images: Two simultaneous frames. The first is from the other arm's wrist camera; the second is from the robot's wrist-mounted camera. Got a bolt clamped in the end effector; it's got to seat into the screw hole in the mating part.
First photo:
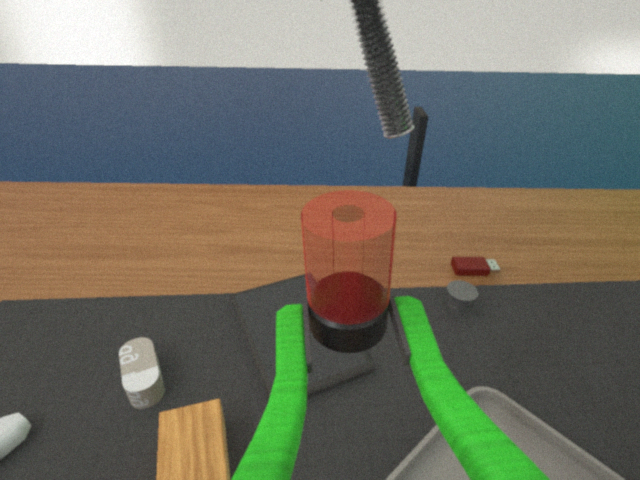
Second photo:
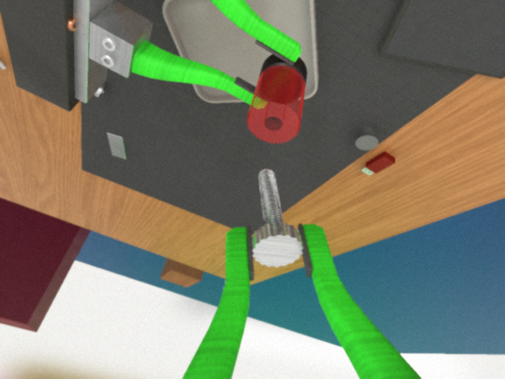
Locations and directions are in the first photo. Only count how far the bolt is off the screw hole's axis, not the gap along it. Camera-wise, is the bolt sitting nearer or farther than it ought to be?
farther
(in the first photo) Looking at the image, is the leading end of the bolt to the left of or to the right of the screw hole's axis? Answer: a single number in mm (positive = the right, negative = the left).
9.2
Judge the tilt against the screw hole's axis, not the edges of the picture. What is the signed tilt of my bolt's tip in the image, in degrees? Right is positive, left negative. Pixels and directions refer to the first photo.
18.2°
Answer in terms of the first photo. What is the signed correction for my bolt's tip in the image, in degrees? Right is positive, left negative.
-18.2°
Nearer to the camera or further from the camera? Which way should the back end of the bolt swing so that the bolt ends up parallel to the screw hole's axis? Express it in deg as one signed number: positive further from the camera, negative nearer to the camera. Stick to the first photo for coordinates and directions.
-3.3
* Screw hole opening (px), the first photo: x=348, y=213
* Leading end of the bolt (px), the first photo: x=399, y=132
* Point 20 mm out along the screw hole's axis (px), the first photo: x=348, y=114
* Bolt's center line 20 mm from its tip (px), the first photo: x=369, y=20
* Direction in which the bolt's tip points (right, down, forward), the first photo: [0.34, 0.81, 0.47]
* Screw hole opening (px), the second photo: x=273, y=123
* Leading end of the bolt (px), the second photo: x=266, y=174
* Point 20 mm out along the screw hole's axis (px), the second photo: x=264, y=165
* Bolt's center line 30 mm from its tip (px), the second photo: x=275, y=238
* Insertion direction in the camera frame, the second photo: [0.18, -0.79, 0.59]
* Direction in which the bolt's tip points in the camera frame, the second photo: [-0.06, -0.65, 0.75]
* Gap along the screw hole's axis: 14.2 mm
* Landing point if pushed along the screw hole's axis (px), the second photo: x=272, y=147
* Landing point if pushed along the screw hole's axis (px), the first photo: x=393, y=196
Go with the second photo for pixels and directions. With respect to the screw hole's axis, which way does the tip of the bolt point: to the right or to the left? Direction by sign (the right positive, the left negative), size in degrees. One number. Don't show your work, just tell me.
-12.2
